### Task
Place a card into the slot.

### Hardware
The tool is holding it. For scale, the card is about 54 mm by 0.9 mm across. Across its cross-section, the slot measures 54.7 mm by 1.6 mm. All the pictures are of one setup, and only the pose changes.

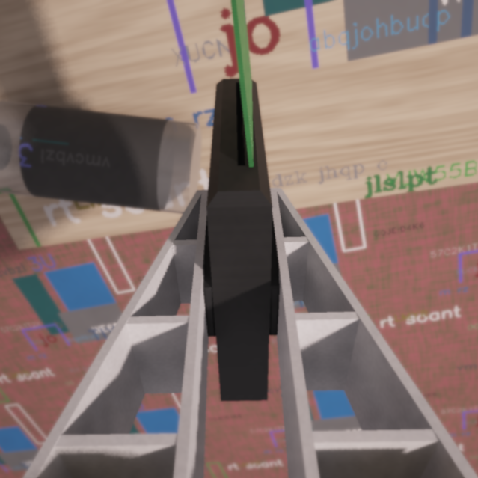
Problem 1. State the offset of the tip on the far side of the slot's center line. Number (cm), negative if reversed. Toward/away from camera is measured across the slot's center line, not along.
-0.17
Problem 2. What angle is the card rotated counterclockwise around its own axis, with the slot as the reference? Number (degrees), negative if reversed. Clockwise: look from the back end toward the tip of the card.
-2
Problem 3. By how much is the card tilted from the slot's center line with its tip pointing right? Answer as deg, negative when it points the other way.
5
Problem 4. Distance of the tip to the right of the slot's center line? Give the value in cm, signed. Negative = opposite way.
0.28
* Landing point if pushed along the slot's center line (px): (250, 118)

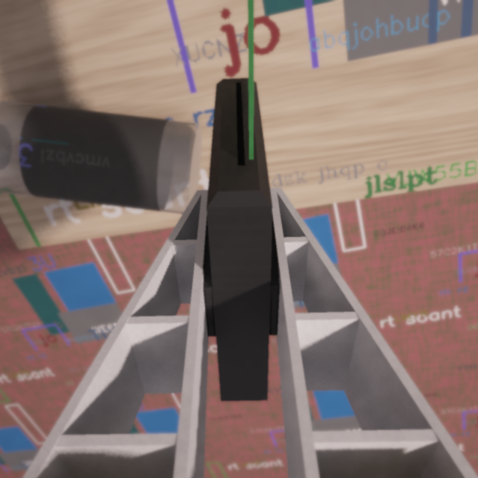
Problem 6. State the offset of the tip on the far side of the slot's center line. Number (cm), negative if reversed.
-0.03
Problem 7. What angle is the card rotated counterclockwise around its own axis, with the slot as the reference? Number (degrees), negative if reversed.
-2
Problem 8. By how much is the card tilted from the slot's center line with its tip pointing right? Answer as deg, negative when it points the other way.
0
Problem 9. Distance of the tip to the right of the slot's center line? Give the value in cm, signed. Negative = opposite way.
0.31
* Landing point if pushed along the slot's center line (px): (252, 116)

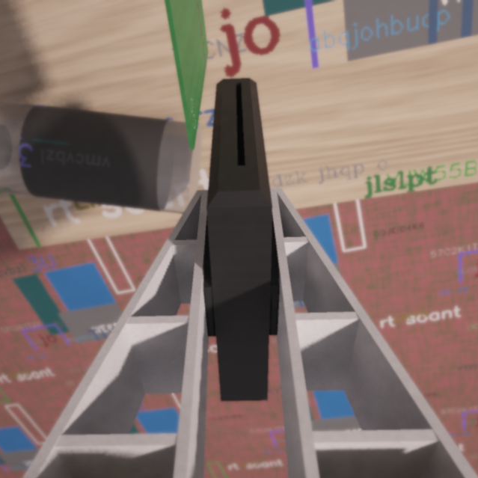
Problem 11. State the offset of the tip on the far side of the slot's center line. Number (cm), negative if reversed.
0.26
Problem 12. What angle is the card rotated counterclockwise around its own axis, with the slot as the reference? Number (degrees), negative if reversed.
-2
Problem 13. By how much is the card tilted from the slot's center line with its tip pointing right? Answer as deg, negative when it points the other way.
4
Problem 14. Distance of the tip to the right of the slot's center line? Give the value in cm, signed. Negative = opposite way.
-0.95
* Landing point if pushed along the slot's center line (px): (202, 114)

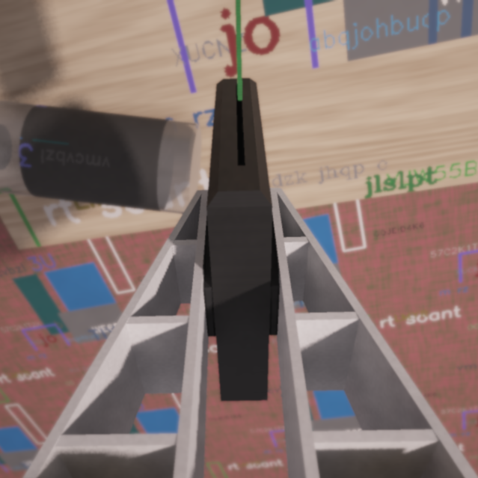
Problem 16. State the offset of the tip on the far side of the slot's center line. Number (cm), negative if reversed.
0.00
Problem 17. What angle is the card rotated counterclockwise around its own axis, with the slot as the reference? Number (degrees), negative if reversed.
0
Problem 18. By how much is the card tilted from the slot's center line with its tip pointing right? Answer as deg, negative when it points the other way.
0
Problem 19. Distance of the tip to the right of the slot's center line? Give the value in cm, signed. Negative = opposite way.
0.00
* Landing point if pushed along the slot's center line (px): (239, 116)

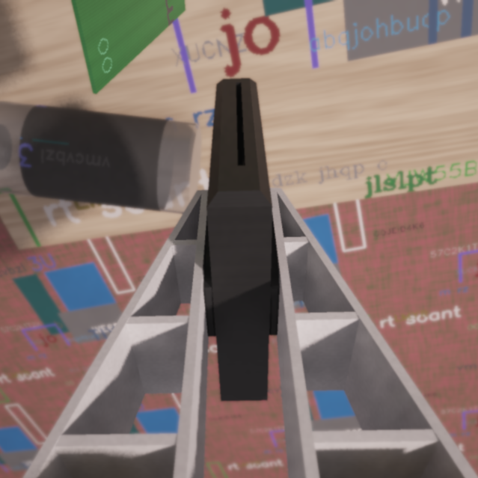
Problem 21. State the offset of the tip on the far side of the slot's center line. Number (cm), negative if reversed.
0.35
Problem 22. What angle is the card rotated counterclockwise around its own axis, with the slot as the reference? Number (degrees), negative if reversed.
-15
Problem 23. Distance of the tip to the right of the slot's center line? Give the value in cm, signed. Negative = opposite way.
-2.11
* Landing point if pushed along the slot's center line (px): (156, 116)

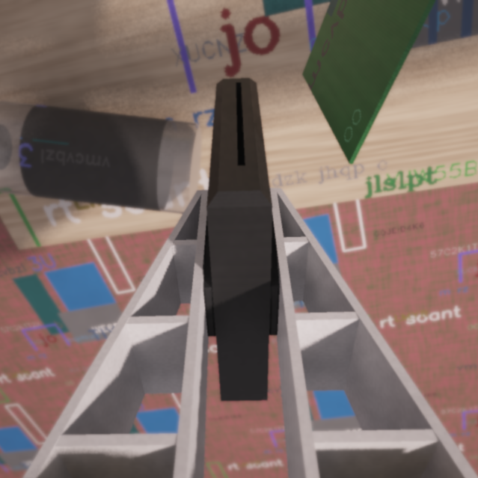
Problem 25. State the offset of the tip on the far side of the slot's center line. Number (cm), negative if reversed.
-0.64
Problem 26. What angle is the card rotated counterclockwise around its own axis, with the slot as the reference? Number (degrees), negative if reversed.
3
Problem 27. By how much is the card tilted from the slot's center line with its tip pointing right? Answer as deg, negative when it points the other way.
-19
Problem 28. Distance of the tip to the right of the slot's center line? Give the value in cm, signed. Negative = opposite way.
1.99
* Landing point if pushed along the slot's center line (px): (321, 126)

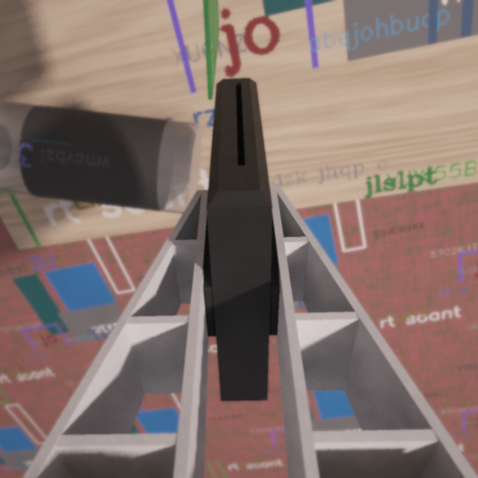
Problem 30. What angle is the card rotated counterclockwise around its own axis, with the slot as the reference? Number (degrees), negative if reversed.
0
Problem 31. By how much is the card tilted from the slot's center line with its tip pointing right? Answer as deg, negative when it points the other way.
-1
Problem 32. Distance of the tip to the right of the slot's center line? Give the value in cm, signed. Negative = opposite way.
-0.56
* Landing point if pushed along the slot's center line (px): (217, 117)

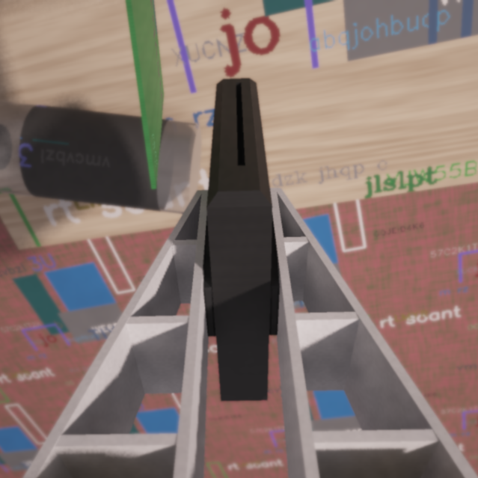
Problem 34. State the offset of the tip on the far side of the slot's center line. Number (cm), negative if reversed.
-0.94
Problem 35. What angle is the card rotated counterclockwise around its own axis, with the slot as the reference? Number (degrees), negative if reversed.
5
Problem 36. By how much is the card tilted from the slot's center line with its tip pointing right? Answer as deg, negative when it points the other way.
-1
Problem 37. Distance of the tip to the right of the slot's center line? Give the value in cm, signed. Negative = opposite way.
-1.98
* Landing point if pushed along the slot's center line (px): (159, 136)
